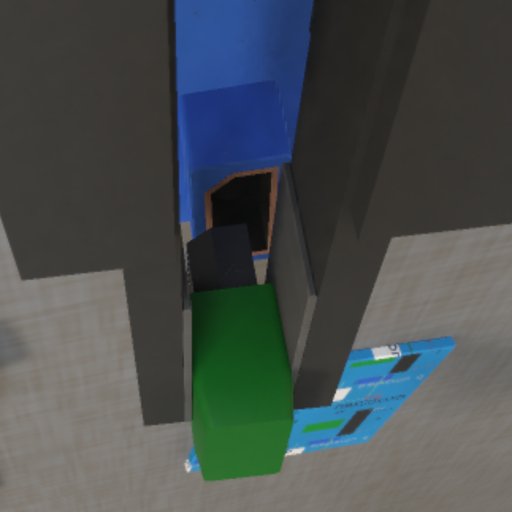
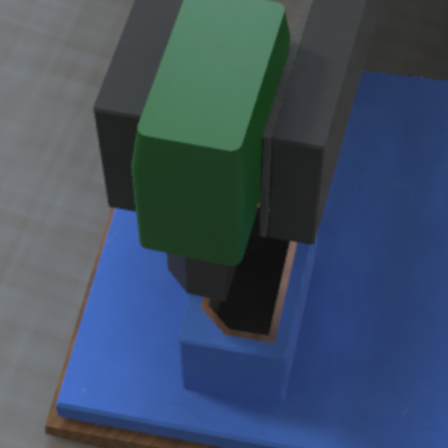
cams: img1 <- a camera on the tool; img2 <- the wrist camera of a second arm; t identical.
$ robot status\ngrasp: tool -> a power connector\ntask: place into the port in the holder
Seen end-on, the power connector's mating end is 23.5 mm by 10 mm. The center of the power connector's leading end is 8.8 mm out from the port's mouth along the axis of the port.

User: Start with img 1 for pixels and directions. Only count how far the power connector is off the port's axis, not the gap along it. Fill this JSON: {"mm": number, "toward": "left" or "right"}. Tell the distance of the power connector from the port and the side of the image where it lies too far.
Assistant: {"mm": 5.9, "toward": "left"}
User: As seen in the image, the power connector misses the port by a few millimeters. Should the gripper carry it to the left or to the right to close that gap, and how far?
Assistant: To the right, 5.9 mm
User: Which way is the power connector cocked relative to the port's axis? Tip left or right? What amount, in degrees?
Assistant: 1 deg left
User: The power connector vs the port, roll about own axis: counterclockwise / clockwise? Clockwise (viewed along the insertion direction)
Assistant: Clockwise
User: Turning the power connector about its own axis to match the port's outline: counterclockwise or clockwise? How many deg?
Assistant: 3 deg counterclockwise
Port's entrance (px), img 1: (240, 217)
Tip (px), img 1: (214, 264)
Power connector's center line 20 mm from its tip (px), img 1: (230, 364)
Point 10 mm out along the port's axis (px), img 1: (248, 264)
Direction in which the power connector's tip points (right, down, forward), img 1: [-0.09, -0.91, 0.40]
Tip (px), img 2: (213, 233)
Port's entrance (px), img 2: (250, 267)
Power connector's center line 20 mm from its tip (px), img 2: (212, 149)
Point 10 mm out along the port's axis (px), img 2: (251, 231)
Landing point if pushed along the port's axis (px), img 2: (214, 264)
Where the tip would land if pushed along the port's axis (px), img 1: (208, 224)
